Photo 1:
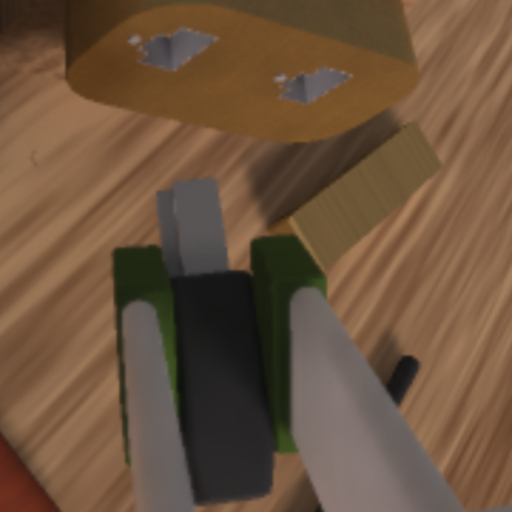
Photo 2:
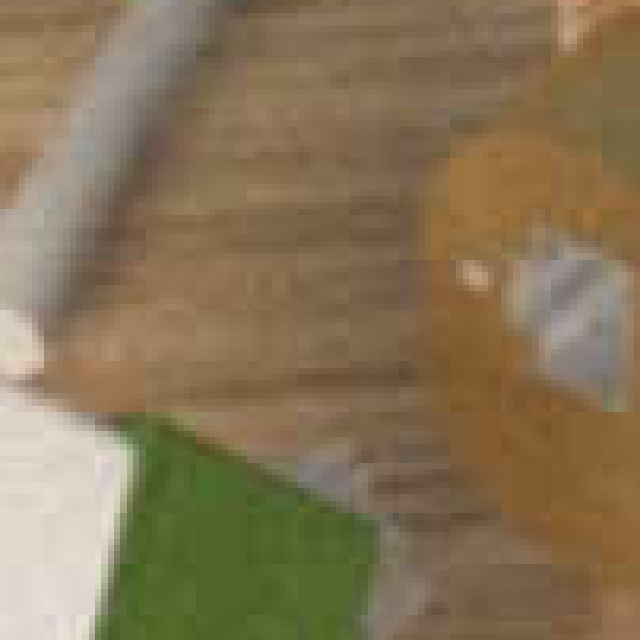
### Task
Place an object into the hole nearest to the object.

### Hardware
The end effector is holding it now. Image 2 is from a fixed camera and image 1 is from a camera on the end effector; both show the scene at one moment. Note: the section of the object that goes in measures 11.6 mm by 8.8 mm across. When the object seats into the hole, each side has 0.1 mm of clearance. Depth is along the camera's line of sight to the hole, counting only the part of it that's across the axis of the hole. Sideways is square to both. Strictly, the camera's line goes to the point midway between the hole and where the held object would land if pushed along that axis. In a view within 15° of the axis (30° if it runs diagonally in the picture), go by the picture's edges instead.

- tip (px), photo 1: (191, 192)
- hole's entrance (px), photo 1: (177, 49)
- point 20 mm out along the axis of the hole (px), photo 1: (189, 163)
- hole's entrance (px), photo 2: (581, 321)
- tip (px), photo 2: (357, 525)
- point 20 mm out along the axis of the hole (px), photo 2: (402, 484)
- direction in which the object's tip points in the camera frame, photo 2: [0.53, -0.54, 0.66]
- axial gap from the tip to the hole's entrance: 2.5 cm
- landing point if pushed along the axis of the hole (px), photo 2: (581, 321)
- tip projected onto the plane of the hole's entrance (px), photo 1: (177, 49)
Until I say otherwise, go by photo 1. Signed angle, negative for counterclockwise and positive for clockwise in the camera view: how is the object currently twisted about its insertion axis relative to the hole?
-33°
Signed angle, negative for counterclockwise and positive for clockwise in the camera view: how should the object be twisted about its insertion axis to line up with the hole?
33°
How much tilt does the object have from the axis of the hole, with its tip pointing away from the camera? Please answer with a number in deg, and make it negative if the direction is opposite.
-1
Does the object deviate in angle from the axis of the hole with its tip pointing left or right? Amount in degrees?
left, 2°
